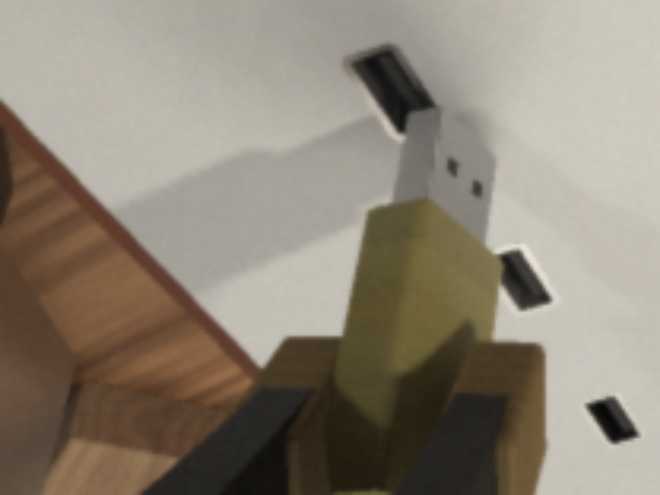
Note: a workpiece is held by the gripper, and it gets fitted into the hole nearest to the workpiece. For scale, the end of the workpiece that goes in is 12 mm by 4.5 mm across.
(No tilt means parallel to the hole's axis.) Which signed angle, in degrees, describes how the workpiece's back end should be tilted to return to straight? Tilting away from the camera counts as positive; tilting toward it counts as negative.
-14°
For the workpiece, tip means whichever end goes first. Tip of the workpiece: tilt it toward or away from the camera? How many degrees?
Away, 14°
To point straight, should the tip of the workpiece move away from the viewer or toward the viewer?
away
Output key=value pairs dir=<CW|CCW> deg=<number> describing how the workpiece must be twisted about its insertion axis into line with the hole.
dir=CW deg=6
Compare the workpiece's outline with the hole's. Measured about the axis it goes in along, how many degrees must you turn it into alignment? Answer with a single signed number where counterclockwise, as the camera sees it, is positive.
-6 degrees
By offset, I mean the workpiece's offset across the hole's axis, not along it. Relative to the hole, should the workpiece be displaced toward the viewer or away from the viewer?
Toward the viewer
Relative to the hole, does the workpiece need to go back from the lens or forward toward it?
Forward toward the lens, 5.0 mm.
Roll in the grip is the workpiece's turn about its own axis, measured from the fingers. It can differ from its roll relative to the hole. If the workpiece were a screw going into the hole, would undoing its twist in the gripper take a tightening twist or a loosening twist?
It would take a tightening twist of 21 degrees.
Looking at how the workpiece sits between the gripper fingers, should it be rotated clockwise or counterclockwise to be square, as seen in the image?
Clockwise
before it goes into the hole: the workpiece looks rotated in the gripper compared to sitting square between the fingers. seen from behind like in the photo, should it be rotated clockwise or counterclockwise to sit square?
clockwise
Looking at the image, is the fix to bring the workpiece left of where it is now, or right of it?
The fix is to bring it left.
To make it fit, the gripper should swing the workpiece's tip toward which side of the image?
Left
